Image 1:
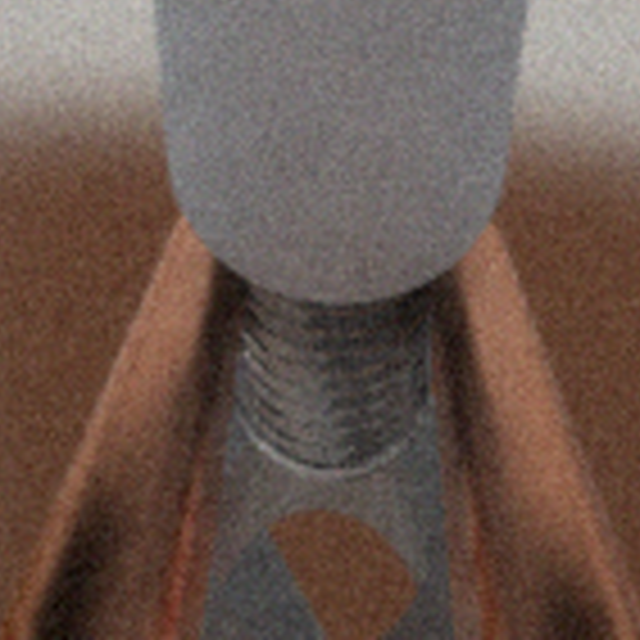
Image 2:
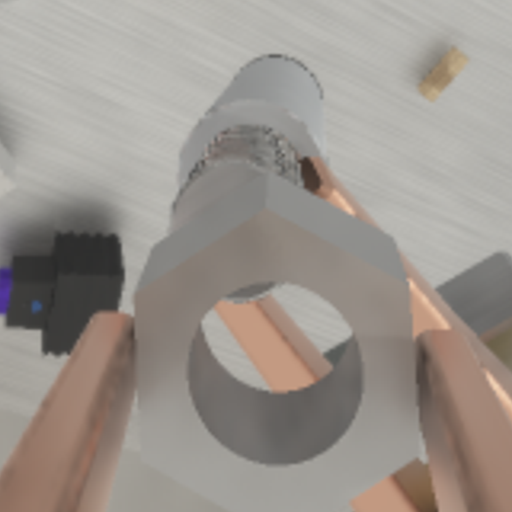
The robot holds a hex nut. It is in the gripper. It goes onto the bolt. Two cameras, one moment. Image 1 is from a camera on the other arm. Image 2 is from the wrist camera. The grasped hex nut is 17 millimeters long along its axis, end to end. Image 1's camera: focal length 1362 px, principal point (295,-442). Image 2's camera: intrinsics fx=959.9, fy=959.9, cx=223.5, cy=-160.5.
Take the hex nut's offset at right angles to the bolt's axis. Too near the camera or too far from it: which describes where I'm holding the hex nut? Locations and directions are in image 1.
Too near the camera.

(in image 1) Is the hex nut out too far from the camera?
No

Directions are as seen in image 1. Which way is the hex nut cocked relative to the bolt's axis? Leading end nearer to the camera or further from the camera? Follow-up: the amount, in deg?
further, 4 deg

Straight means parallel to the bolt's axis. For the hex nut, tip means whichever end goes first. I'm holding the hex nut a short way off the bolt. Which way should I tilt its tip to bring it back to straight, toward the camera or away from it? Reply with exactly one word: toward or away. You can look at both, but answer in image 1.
toward
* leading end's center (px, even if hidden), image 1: (319,528)
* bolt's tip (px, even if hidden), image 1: (330,374)
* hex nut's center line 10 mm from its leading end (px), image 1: (319,584)
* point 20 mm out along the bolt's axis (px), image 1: (328,473)
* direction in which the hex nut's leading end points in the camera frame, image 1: [-0.01, -0.88, -0.47]
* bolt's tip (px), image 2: (235,231)
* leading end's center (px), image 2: (276,312)
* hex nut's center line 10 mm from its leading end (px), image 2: (275,346)
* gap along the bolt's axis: 7.2 mm
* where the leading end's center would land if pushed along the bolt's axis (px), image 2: (278,294)
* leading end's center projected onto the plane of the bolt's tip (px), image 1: (319,492)
